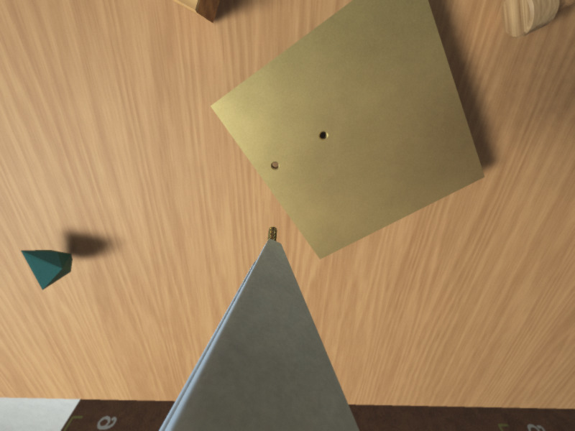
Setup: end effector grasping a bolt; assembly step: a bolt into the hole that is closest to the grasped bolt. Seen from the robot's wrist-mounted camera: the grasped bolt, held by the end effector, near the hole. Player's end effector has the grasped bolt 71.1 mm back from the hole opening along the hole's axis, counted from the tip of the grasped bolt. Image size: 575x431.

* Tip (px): (272, 229)
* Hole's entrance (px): (275, 165)
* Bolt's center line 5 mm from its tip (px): (272, 237)
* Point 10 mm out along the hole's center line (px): (274, 171)
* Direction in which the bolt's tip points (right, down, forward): [0.00, -0.47, 0.88]
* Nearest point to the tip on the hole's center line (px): (267, 227)
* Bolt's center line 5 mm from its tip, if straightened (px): (272, 237)
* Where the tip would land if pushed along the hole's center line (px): (278, 167)
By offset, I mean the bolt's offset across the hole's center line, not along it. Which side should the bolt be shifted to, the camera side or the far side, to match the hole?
The camera side, 1.0 mm.
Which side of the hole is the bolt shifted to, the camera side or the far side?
The far side, 1.0 mm.
